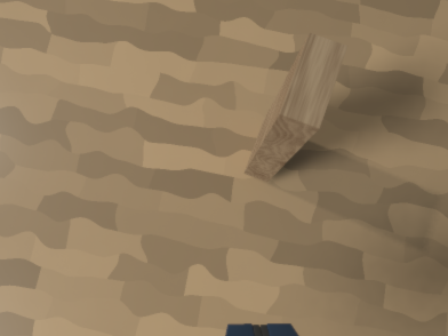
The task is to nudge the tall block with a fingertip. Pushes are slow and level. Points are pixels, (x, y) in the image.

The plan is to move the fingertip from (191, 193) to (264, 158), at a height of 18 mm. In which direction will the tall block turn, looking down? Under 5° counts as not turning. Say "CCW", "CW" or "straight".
CCW
